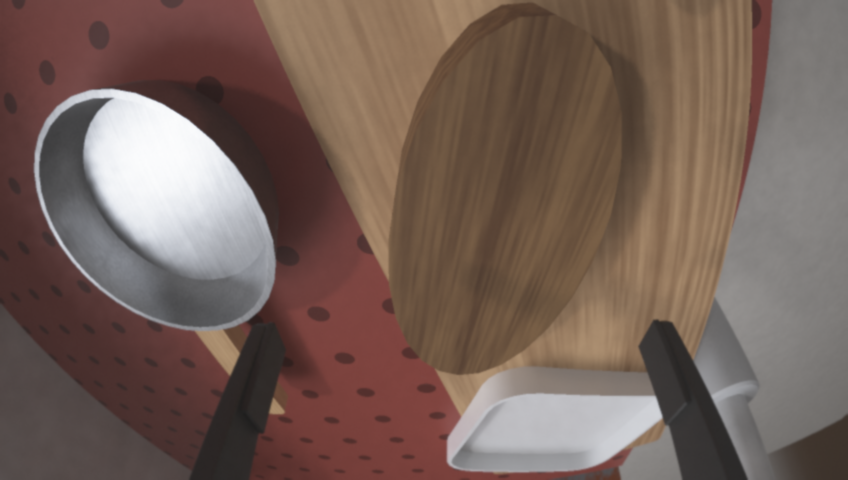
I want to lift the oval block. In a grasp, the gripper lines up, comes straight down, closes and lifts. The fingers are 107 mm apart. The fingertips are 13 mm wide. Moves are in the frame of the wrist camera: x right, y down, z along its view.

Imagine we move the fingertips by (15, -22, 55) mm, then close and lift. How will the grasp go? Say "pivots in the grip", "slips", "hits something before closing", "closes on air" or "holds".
closes on air

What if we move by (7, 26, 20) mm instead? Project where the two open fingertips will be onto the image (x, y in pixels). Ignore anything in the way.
(323, 395) and (627, 389)
